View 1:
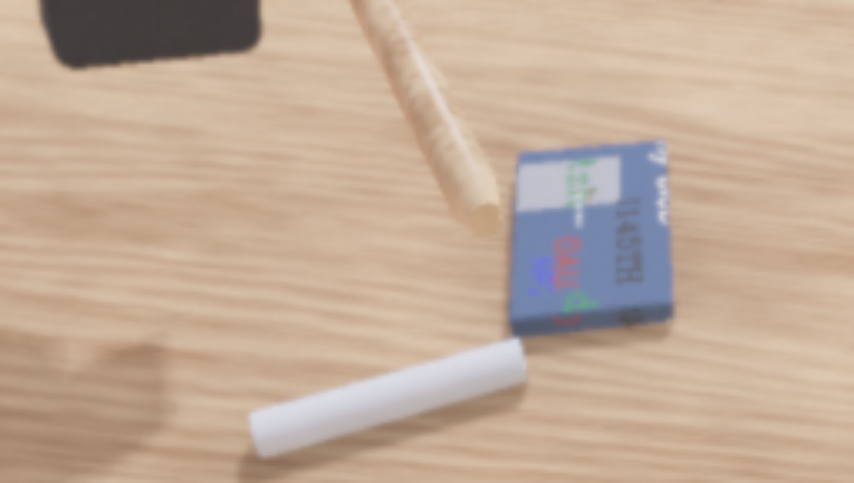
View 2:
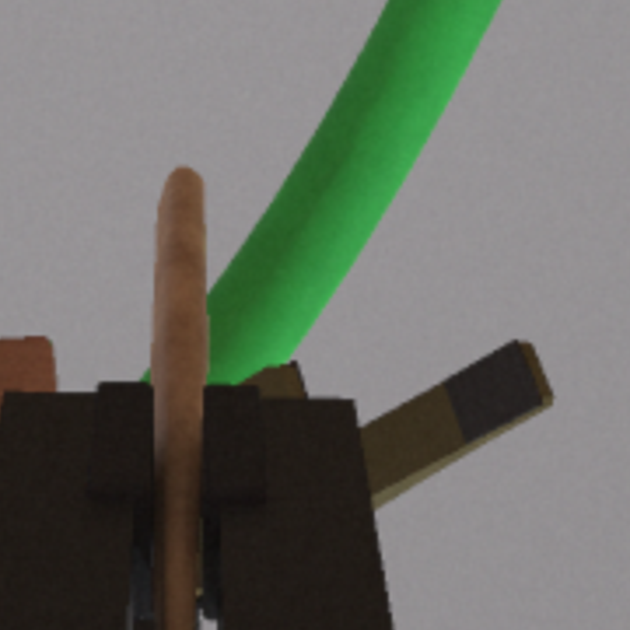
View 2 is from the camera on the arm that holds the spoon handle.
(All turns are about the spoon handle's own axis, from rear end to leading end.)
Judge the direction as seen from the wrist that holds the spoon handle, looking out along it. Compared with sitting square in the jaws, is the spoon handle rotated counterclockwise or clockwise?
clockwise
